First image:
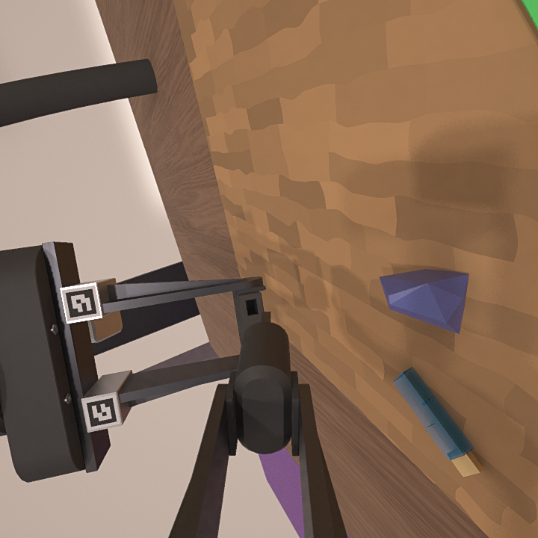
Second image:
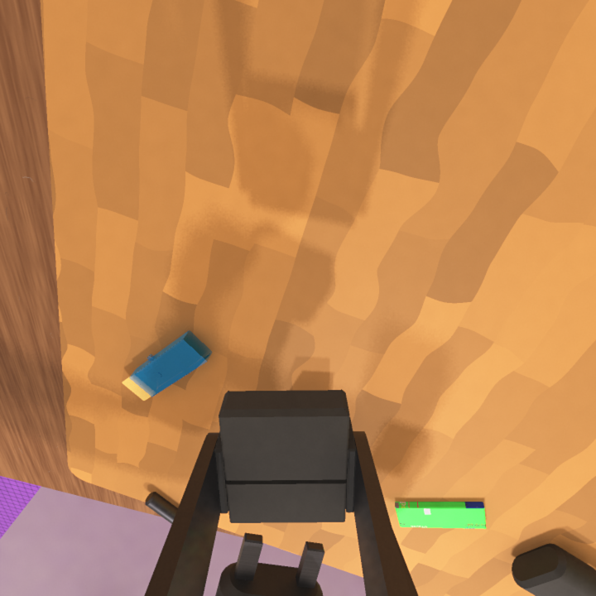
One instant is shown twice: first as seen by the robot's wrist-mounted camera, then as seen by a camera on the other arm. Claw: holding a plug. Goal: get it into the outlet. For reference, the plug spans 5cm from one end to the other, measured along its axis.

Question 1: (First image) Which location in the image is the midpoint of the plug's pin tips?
[267, 338]

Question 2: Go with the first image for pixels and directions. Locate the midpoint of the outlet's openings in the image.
[255, 328]

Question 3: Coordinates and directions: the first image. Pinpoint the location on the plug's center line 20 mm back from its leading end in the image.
[265, 364]

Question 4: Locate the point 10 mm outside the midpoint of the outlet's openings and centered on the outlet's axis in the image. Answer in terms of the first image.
[258, 332]

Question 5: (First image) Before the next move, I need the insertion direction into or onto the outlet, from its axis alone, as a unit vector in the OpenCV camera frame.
[-0.19, -0.04, 0.98]

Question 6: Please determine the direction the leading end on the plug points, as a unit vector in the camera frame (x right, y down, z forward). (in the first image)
[0.02, -0.34, 0.94]

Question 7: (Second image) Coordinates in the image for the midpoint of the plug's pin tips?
[285, 541]

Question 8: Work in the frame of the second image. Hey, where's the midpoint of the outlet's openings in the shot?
[287, 507]

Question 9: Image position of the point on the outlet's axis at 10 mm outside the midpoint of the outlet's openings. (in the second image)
[288, 529]

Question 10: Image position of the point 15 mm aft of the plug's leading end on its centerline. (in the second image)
[274, 579]

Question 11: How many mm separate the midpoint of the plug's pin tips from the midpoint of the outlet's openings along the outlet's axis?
18.6 mm

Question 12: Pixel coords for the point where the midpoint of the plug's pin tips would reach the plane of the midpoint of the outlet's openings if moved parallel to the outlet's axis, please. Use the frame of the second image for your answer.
[283, 501]

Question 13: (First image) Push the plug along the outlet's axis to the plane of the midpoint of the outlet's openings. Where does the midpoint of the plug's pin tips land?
[260, 330]

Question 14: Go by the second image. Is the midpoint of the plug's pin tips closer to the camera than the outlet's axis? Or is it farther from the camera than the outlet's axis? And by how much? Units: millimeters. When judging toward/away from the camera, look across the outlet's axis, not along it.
2.4 mm farther

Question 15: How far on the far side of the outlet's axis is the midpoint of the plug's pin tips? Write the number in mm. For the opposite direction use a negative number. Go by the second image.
2.4

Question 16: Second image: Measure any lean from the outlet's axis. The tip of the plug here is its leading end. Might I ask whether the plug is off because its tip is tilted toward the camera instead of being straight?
No

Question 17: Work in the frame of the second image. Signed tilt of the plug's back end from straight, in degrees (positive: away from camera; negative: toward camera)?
-14°

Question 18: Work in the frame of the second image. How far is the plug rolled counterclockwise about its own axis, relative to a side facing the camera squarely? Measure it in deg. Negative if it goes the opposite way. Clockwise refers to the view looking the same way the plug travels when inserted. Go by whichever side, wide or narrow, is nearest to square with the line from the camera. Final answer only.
-17

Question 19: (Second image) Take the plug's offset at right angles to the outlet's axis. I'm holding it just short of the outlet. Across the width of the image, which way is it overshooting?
To the left.

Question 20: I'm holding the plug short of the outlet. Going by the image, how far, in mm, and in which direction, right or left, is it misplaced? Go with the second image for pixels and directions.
1.3 mm, left

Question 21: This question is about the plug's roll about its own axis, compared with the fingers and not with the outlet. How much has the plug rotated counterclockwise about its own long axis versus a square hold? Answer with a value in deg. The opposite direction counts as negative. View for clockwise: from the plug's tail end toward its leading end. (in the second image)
0

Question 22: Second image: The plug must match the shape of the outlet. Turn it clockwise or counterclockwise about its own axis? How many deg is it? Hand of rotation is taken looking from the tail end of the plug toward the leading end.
6° counterclockwise

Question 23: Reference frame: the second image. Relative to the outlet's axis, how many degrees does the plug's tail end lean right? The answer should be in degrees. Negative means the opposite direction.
-16

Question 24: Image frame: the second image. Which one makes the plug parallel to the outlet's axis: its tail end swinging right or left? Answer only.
right

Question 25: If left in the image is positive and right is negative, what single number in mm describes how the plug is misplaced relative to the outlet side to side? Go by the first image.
-2.5 mm

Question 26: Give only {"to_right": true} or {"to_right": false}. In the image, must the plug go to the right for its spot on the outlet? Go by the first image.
{"to_right": false}
